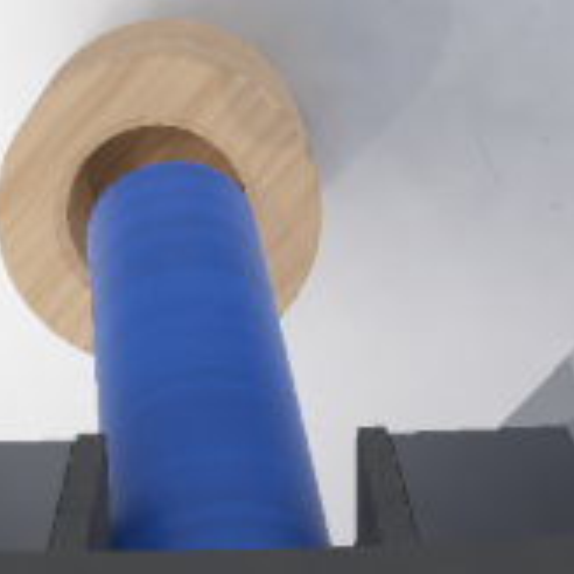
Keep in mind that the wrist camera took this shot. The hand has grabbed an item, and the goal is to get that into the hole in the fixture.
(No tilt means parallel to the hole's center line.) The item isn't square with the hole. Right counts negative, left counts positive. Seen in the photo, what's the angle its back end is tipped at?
-6°

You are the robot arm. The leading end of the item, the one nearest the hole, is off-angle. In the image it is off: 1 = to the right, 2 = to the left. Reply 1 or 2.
2

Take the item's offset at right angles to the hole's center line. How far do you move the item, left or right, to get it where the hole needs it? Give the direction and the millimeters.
2.1 mm left

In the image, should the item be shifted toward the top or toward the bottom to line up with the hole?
Toward the bottom

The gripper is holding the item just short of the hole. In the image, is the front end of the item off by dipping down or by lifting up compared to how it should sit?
up

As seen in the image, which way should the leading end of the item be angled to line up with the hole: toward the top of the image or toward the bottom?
bottom

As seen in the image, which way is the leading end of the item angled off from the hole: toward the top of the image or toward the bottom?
top
